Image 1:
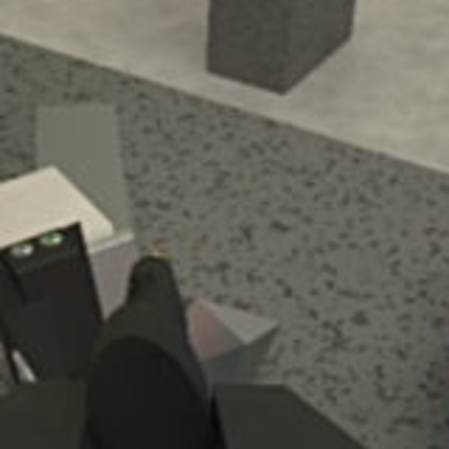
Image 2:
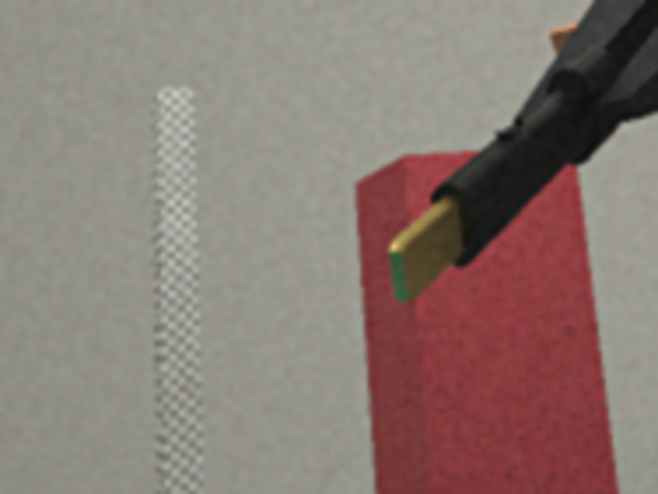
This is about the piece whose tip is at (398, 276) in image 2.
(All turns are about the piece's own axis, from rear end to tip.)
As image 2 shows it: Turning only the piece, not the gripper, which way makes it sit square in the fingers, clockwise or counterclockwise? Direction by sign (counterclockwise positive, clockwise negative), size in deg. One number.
+17
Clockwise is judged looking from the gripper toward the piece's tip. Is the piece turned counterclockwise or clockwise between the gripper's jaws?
Counterclockwise
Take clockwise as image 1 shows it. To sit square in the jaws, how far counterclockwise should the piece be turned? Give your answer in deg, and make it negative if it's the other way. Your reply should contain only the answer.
-17
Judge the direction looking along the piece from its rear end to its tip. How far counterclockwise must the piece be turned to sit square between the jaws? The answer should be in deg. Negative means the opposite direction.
-17
